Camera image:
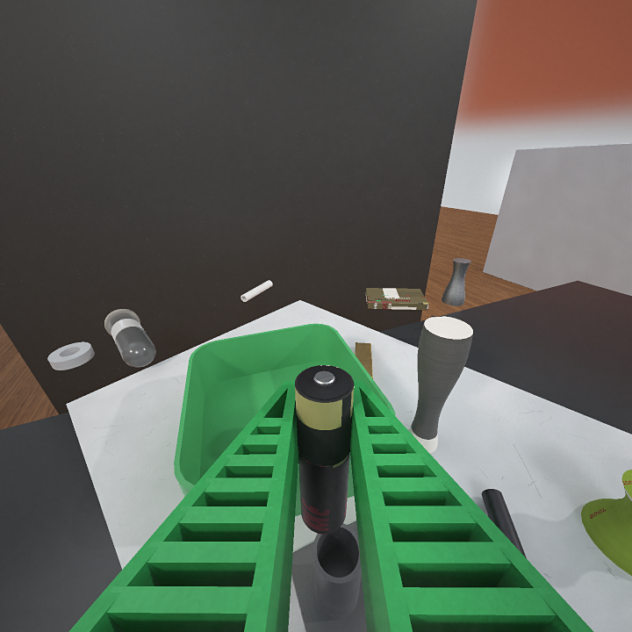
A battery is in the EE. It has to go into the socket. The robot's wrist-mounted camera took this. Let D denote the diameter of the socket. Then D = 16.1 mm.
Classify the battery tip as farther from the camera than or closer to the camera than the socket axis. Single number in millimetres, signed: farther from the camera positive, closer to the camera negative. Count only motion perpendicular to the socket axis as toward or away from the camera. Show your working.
Bottom at (323, 509), socket at (337, 550)
Gap along the axis ≈ 34.1 mm
Pushed straight in, it lands at (324, 559)
Its miss has a component of 10.1 px closer to the camera
Scale that way ≈ 3.25 px/mm
Offset = 10.1 / 3.25 = 3.1 mm
=> -3.1

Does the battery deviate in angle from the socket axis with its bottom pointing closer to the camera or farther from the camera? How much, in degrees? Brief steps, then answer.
If it were straight, the battery would be seen about 27° from end-on
It's seen about 31° from end-on
Its top leans 31 - 27 = 4° farther from the camera, so its bottom points closer to the camera
=> Closer, 4°

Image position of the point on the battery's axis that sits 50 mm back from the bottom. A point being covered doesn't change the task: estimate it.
(324, 380)

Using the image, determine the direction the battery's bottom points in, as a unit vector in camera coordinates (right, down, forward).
[0.01, 0.91, 0.42]

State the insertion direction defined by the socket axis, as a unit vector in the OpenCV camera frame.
[0.02, 0.88, 0.48]
